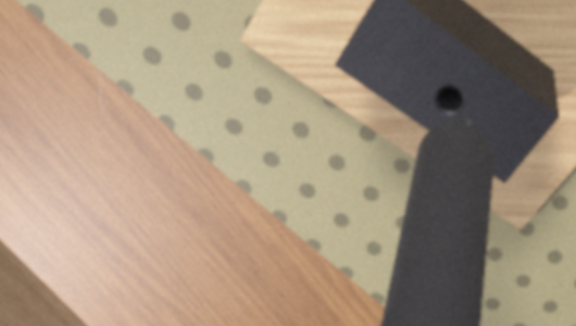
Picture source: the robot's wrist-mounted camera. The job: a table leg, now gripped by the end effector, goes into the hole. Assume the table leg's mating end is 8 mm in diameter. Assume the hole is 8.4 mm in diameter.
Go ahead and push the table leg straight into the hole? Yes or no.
No. Shift the table leg 4.7 mm left. Then push it straight in.
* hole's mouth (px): (450, 100)
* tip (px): (460, 127)
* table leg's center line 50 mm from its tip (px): (449, 202)
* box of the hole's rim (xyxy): [437, 87, 462, 112]
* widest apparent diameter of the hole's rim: 26 px
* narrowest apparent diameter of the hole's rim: 25 px
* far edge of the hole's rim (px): (448, 112)
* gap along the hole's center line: 20.9 mm
